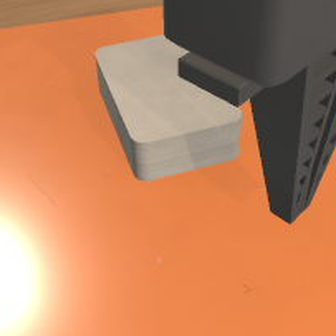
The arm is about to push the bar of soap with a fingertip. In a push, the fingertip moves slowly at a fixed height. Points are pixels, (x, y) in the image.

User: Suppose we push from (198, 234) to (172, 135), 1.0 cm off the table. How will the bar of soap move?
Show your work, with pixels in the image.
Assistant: In the image, it goes mostly up.
The center of mass is at (163, 99).
The push's line passes through the center of mass.
Pushing up, through the center of mass, slides it with almost no turn.
Answer: It slides along with almost no turn.
